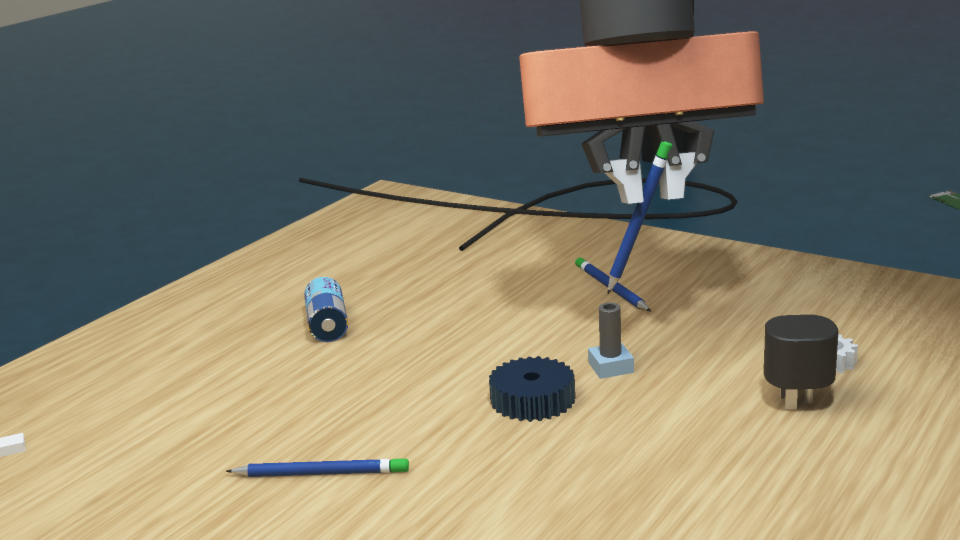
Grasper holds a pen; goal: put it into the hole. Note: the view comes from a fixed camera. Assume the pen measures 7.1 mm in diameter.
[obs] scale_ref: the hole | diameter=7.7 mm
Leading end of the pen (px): (607, 294)
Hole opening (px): (609, 306)
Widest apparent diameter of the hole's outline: 13 px
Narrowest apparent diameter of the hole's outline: 6 px
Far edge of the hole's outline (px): (609, 304)
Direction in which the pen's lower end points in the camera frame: [-0.31, 0.88, 0.35]
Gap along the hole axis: 6.1 mm
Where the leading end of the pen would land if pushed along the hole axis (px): (608, 303)
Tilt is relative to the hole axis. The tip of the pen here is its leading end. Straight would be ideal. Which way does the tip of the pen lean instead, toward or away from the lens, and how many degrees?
Toward the lens, 4.0°
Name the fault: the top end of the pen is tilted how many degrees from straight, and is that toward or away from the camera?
4.0 degrees away from the camera
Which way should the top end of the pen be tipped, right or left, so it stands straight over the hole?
It should be tipped left.
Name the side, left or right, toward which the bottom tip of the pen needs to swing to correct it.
right
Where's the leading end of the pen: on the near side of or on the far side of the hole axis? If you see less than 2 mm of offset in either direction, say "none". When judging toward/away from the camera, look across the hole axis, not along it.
Far side
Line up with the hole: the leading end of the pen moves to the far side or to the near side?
Near side
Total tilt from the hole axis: 21.7°
